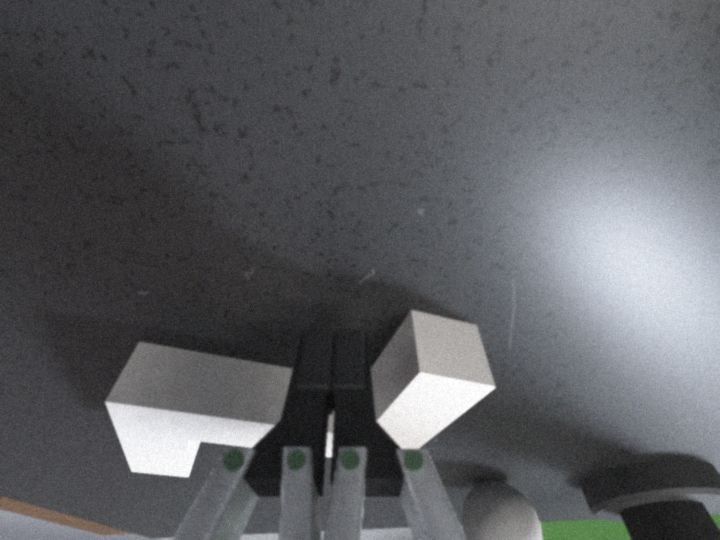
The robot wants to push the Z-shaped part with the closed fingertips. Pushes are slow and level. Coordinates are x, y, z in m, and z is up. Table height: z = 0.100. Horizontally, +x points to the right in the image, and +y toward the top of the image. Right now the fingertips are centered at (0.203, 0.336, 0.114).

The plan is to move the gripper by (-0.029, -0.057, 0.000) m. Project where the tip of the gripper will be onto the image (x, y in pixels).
(278, 416)

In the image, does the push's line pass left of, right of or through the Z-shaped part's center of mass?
Through it

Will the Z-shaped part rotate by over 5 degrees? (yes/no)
no

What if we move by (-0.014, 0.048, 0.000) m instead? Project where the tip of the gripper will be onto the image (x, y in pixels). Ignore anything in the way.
(269, 235)
